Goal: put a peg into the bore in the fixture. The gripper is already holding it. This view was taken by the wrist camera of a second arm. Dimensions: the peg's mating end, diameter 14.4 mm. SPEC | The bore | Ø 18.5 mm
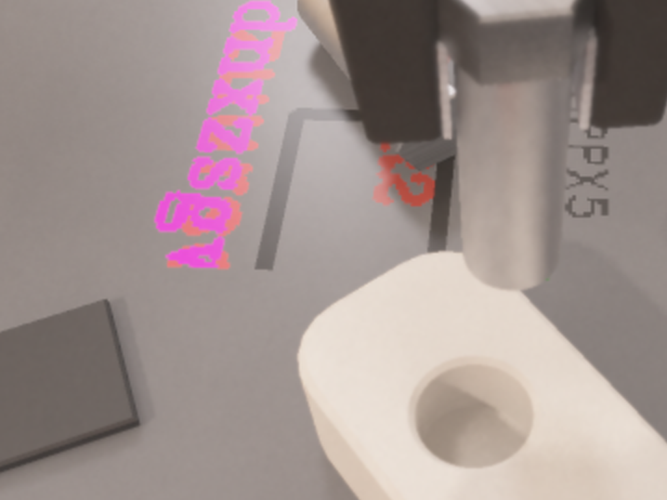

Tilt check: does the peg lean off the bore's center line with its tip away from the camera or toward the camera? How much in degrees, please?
0°
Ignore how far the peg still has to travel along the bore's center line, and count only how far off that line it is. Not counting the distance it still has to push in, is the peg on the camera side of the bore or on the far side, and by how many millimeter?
On the far side, 16.5 mm.
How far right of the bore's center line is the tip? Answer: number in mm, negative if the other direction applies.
6.0
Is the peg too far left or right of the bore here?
right
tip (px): x=511, y=251
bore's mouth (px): x=473, y=411
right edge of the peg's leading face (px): x=560, y=250
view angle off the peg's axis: 38°
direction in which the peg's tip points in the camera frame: [0.02, 0.55, 0.83]
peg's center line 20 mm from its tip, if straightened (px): x=512, y=157
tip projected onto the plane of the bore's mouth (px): x=510, y=322
